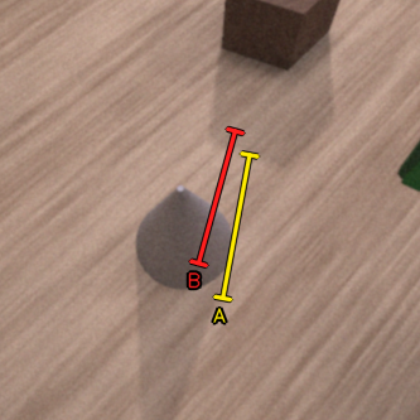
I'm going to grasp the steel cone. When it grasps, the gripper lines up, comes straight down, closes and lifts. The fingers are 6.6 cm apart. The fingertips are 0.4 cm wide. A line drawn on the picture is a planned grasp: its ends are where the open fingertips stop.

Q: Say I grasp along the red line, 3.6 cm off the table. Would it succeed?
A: No.
